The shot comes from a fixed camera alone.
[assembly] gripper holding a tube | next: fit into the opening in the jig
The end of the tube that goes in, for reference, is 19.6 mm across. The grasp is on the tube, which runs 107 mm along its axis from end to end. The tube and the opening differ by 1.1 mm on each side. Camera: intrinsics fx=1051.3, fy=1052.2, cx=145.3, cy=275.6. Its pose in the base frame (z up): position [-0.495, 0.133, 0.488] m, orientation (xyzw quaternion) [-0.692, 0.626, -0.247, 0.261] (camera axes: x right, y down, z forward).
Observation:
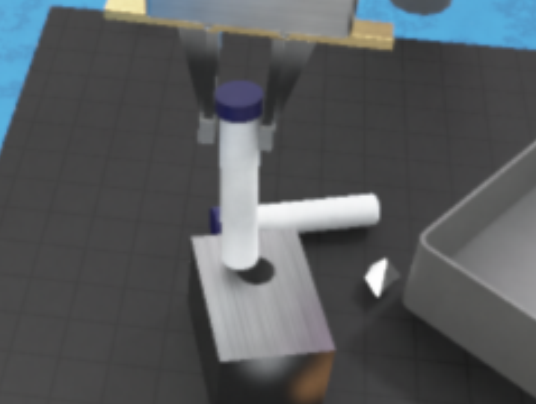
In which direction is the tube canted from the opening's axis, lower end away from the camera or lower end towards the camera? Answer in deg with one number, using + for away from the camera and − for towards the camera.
-5

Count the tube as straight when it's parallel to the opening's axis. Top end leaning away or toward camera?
away

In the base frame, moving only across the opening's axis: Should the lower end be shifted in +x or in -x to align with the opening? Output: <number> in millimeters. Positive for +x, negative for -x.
-2

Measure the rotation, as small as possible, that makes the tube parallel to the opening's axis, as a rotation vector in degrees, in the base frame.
[5, -5, 0]

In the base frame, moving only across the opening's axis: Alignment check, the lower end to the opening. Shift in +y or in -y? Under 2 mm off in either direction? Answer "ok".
-y

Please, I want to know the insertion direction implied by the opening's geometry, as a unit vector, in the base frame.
[0.00, 0.00, -1.00]

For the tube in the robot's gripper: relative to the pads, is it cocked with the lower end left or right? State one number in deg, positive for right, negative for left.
5

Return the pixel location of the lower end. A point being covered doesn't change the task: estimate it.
[239, 258]

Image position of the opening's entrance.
[255, 270]

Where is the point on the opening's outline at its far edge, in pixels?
[257, 256]

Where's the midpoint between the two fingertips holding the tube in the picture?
[236, 137]

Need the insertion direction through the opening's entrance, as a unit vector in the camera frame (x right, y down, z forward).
[-0.01, 0.67, 0.74]

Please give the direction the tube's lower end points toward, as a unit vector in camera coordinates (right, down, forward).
[0.06, 0.74, 0.67]

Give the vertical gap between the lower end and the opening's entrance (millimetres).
6

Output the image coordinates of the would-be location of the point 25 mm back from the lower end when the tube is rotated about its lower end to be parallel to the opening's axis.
[243, 227]

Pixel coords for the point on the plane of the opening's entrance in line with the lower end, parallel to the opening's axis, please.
[238, 266]
